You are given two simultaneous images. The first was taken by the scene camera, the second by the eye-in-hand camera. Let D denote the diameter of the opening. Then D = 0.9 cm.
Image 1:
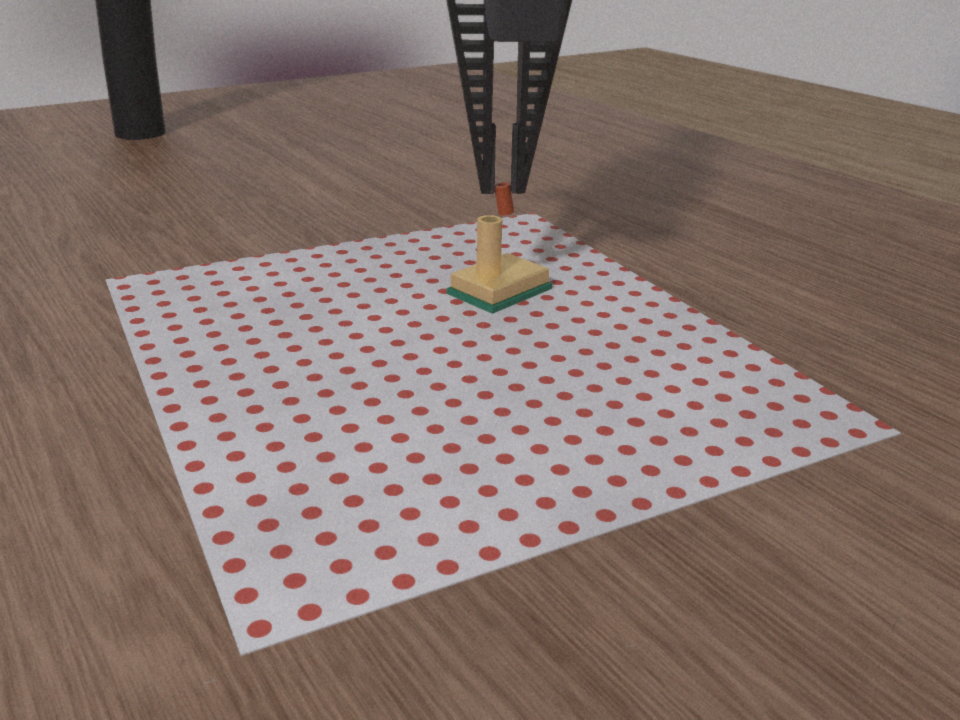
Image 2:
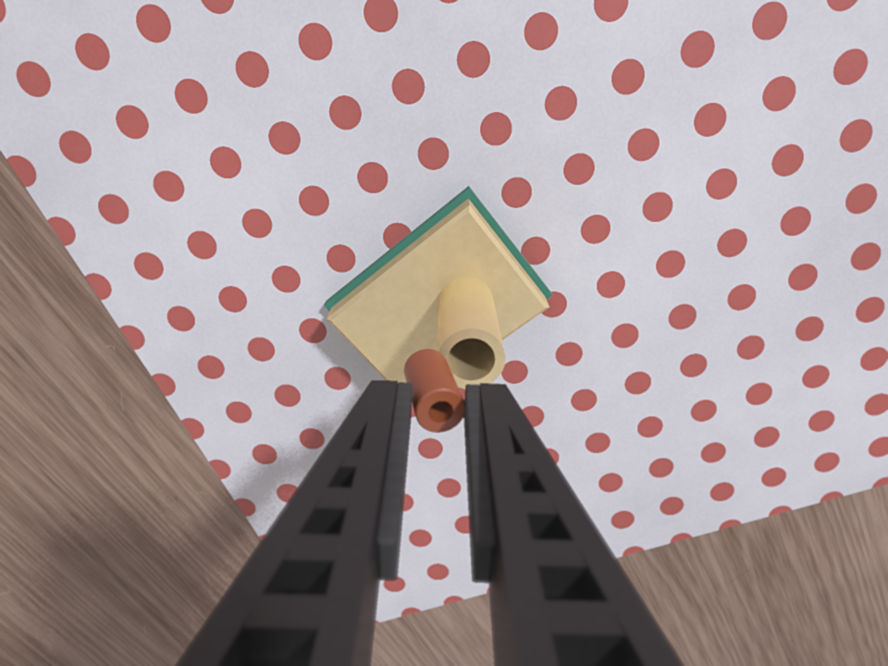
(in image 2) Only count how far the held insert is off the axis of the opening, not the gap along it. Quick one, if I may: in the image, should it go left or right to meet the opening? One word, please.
right
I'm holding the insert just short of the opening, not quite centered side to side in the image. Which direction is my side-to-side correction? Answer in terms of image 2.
Rightward.
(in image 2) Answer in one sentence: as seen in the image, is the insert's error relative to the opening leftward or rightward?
Its error is leftward.
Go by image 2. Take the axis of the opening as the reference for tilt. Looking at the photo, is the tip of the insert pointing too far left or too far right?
It's pointing too far left.
